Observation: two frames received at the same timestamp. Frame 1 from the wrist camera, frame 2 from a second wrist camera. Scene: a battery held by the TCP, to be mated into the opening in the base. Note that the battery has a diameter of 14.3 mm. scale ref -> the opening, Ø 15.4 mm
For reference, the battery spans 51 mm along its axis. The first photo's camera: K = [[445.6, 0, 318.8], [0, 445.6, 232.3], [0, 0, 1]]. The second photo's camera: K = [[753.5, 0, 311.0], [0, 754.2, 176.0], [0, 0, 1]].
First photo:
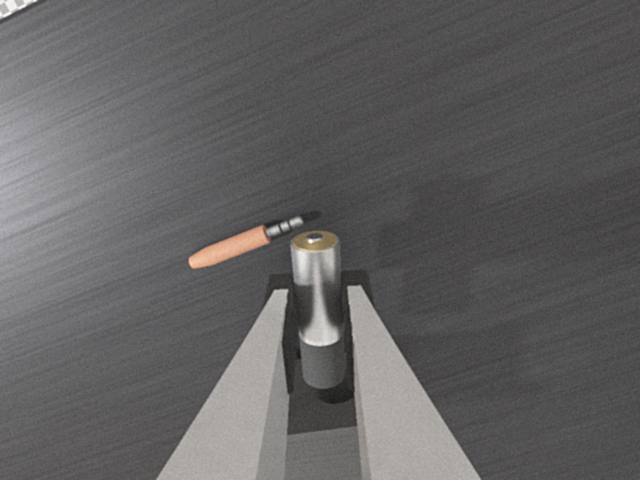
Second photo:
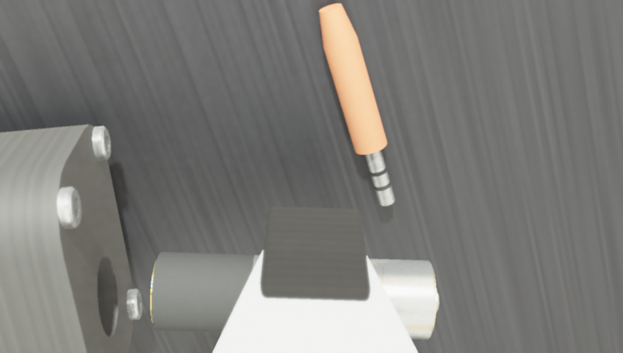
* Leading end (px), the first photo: [324, 373]
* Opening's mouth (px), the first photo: [337, 388]
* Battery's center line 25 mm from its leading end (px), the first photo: [319, 312]
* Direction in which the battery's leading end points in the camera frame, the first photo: [0.06, 0.91, 0.41]
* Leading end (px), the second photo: [157, 291]
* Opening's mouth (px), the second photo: [108, 296]
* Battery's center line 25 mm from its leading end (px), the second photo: [294, 295]
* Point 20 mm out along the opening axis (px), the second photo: [213, 285]
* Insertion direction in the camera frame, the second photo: [-1.00, 0.09, -0.03]
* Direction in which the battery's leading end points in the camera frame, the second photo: [-1.00, -0.03, -0.02]
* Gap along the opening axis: 10.4 mm
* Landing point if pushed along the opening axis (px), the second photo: [100, 296]
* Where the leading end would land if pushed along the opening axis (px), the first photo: [329, 398]
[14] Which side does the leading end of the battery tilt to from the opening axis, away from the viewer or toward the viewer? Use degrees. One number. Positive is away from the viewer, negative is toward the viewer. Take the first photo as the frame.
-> 4.6
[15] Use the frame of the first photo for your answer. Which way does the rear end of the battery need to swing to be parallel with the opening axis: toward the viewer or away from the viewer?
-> Away
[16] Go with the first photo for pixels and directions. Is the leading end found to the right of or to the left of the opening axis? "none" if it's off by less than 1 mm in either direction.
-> Left
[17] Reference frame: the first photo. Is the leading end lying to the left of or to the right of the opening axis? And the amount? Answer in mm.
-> 3.4 mm left
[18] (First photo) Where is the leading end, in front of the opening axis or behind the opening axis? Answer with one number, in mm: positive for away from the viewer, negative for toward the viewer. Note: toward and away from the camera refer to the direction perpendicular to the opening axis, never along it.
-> -4.3
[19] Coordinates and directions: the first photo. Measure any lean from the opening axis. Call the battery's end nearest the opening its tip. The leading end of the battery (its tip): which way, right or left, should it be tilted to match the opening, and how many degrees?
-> Right, 5.9°
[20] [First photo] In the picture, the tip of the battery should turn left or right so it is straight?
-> right
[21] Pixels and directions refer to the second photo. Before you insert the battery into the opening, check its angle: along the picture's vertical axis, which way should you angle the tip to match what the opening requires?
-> Down
